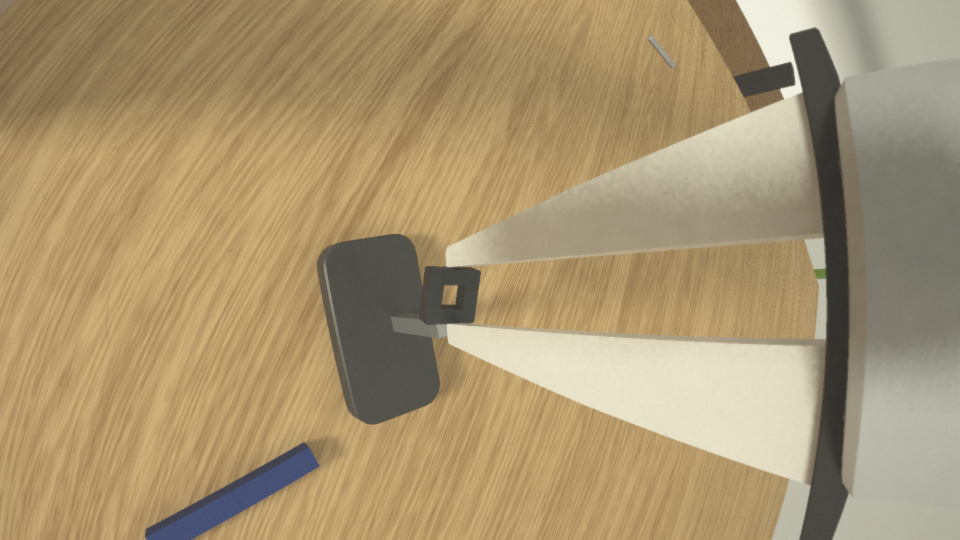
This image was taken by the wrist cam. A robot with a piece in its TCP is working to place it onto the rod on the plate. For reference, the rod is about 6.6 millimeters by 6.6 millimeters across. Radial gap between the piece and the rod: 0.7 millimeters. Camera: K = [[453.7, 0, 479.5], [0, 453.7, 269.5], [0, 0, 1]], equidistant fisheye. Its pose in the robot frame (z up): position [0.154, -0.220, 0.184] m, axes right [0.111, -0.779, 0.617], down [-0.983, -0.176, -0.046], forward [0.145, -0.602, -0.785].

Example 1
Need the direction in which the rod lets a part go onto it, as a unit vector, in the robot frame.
[0.00, 0.00, -1.00]
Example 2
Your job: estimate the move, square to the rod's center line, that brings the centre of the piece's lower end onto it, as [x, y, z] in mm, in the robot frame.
[-11.4, -8.0, 0.0]
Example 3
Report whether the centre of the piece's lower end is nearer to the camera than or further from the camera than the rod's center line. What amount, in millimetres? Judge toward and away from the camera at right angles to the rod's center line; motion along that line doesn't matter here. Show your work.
Leading end at [446, 293], rod at [445, 327]
Gap along the axis ≈ 10.3 mm
Pushed straight on, it lands at [430, 293]
Its miss has a component of 16.4 px nearer to the camera
Scale that way ≈ 2.33 px/mm
Offset = 16.4 / 2.33 = 7.0 mm
Answer: Nearer, 7.0 mm
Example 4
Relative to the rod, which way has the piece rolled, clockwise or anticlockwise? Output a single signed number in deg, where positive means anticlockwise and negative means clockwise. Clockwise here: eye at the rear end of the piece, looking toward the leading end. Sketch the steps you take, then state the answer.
Across its leading end, its midline runs from [443, 319] to [449, 266]
Matched to the rod, that would run from [447, 318] to [445, 266]
So it's rolled about 11° clockwise
Answer: -11
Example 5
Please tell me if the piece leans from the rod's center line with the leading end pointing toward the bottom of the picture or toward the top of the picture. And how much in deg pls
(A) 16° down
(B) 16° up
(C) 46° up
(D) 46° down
B
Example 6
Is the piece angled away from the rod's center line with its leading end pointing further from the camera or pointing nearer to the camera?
Further
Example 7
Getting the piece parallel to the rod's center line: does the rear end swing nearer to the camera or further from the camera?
Further
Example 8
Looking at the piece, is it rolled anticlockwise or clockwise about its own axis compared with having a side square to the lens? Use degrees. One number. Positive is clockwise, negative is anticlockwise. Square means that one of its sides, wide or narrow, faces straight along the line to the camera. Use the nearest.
-27
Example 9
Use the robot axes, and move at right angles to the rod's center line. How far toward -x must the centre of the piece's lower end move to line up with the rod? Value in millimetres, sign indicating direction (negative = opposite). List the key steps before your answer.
Move toward the bottom of the picture ≈ 12.0 mm, along [-1.00, -0.08, 0.00]
Move further from the camera ≈ 7.0 mm, along [0.08, -1.00, 0.00]
x: 12.0 × -1.0 + 7.0 × 0.08 = -11.4 mm
Answer: +11.4
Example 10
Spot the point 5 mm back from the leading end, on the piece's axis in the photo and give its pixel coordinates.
[453, 297]
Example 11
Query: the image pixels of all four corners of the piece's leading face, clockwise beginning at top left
[424, 265], [473, 267], [466, 318], [418, 319]
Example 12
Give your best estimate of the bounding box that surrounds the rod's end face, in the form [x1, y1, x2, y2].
[435, 316, 453, 338]
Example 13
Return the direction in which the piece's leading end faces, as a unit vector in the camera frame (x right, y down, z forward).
[-0.51, -0.22, 0.83]
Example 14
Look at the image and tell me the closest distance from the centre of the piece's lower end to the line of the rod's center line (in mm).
13.9 mm
